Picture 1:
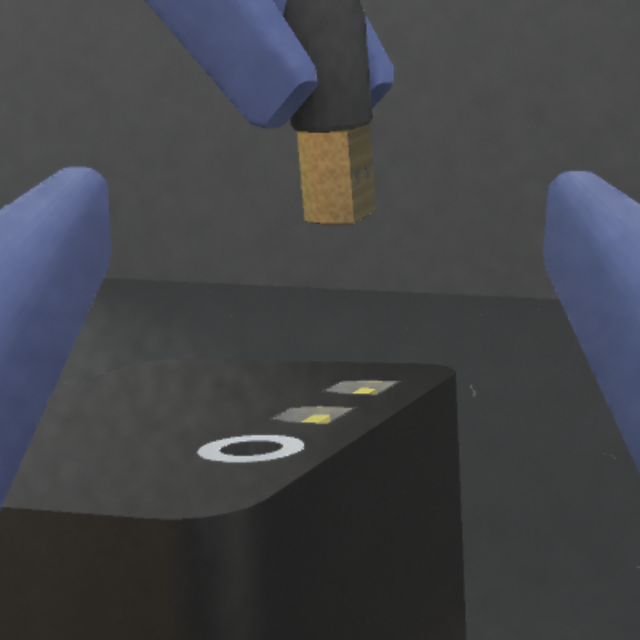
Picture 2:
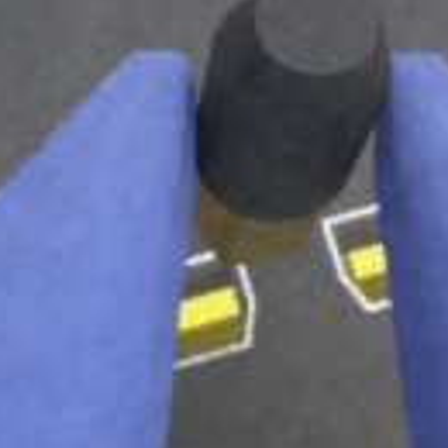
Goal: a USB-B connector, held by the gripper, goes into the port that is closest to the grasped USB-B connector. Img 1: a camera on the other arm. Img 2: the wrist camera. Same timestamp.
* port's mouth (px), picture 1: [360, 387]
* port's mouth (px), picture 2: [198, 308]
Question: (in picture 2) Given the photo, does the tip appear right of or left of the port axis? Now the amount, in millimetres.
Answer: 4.5 mm right
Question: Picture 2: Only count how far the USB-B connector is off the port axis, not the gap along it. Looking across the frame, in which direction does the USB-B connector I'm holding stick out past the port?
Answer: To the right.
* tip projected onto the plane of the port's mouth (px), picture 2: [252, 292]
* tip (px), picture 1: [339, 218]
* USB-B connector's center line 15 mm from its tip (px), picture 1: [330, 102]
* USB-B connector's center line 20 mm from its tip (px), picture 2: [288, 101]
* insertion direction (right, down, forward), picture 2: [-0.02, 0.28, 0.96]
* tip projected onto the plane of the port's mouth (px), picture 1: [348, 394]
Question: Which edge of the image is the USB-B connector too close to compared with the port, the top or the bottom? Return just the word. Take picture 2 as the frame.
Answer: top
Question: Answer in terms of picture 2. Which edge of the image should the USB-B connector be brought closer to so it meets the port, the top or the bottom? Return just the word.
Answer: bottom
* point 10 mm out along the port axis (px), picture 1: [356, 314]
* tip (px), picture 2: [249, 213]
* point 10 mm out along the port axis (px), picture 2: [193, 279]
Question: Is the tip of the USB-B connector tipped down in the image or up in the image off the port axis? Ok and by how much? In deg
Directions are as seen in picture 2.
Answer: 4 degrees down
